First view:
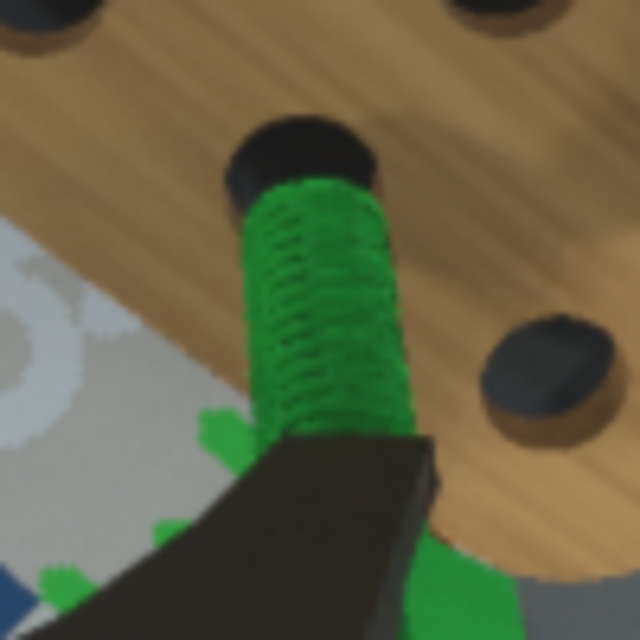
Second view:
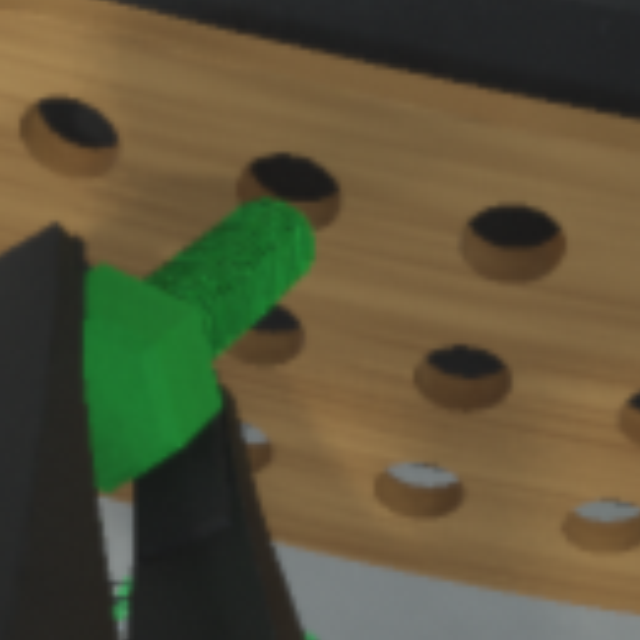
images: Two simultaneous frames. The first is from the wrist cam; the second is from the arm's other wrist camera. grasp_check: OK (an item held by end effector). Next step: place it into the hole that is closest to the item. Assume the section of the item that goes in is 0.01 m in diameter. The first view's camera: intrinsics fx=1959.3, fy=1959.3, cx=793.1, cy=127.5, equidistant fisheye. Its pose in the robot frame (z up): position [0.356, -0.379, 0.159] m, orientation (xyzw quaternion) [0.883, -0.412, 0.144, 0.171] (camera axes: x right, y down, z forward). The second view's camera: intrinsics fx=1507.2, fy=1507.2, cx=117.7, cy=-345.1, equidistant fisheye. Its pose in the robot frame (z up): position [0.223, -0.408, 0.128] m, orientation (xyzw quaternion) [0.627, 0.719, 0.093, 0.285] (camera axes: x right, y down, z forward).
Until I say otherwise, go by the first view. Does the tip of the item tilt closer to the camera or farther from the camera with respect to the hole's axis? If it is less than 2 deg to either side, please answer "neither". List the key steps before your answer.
If it were straight, the item would be seen about 22° from end-on
It's seen about 44° from end-on
Its tail end leans 44 - 22 = 22° farther from the camera, so its tip points closer to the camera
Final answer: Closer
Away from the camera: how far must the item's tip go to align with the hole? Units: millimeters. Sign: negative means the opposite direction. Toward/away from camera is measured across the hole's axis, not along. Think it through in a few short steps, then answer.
The first view: tip at [314, 230], hole at [302, 191]
The second view: tip at [271, 241], hole at [288, 195]
Let g be the gap along the axis, d the offset away from the first view's camera, and s the offset to the right in the first view
s ≈ 0.4 mm
In the first view it looks 2.6 mm out along the axis: 0.35 g + 0.94 d = 2.6
In the second view it looks 5.0 mm out along the axis: 0.66 g - 0.48 d + 0.58 s = 5.0
Solving: g = 7.3 mm, d = 0.1 mm
Final answer: -0.1
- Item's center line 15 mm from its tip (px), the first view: [331, 404]
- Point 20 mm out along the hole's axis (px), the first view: [319, 309]
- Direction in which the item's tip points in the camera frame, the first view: [-0.24, -0.66, 0.71]
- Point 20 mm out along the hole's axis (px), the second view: [247, 326]
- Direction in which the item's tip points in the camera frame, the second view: [0.48, 0.01, 0.88]
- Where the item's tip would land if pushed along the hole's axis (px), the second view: [285, 196]
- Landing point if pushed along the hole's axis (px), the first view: [308, 191]
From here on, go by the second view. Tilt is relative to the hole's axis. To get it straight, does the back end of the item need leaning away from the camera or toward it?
Away from the camera
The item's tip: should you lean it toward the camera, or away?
toward
